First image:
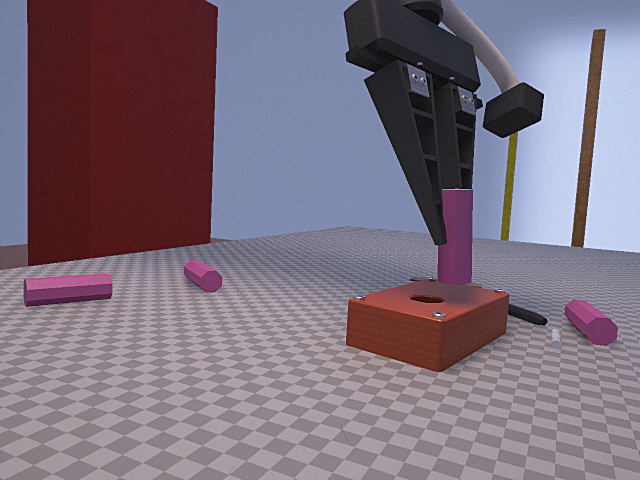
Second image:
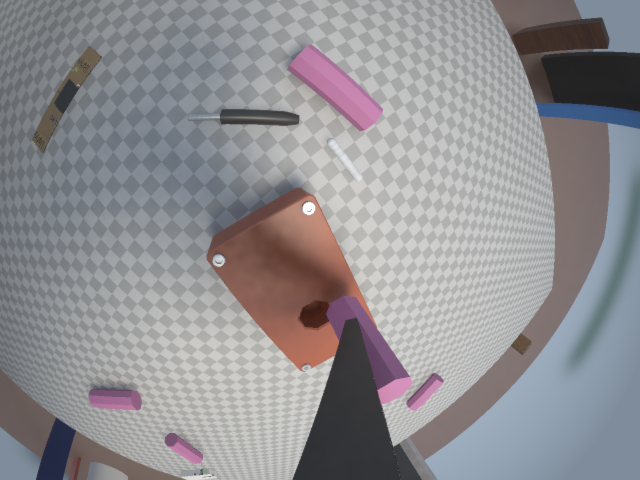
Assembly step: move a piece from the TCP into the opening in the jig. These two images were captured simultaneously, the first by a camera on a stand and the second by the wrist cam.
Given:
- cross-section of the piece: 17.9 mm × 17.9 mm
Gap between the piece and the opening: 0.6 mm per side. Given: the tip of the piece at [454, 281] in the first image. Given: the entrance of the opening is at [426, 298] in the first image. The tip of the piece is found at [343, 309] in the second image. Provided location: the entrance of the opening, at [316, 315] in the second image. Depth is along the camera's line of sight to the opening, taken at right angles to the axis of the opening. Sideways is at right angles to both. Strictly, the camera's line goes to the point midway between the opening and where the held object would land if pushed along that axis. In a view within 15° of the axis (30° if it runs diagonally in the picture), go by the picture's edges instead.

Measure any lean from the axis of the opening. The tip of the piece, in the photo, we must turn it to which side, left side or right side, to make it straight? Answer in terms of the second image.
left

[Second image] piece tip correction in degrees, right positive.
-2

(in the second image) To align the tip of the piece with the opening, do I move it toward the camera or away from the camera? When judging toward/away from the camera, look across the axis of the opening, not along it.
Away

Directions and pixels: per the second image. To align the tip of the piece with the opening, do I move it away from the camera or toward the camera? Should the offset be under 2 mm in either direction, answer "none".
Away

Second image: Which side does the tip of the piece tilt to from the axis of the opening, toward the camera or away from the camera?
Toward

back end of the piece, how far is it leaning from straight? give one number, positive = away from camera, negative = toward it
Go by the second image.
+4°

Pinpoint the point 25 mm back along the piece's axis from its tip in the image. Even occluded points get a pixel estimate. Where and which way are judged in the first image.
[454, 239]

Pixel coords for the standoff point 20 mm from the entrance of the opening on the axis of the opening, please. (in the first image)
[429, 266]

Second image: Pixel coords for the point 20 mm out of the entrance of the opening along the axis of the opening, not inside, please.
[327, 337]

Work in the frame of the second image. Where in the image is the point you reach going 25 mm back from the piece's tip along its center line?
[362, 342]

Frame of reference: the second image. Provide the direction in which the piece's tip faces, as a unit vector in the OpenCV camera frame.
[-0.28, -0.40, 0.87]

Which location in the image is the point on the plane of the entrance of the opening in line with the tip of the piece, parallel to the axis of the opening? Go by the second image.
[335, 297]

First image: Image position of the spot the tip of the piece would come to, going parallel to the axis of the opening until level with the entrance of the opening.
[452, 302]
